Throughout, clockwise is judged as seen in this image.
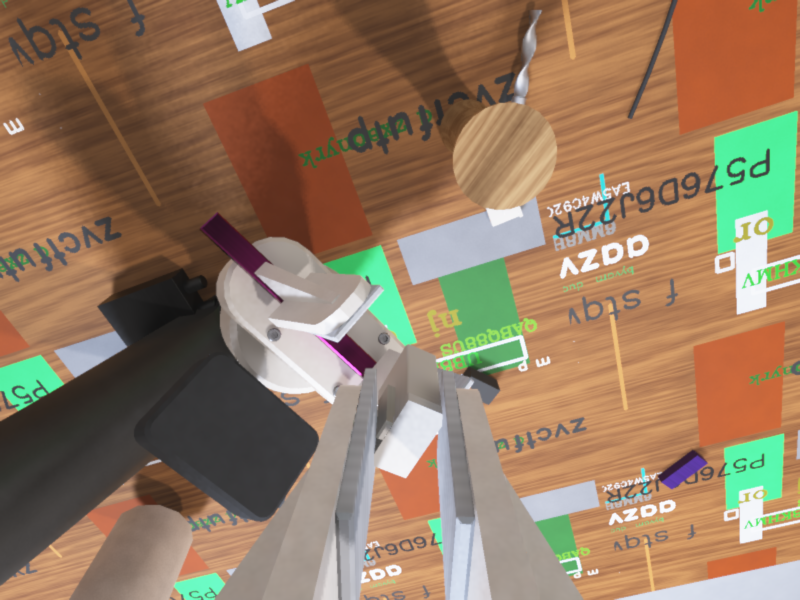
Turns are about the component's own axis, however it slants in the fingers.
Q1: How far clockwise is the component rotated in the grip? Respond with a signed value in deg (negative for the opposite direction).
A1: +26.0

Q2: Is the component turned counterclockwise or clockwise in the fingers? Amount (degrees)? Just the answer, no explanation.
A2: 26.0° clockwise
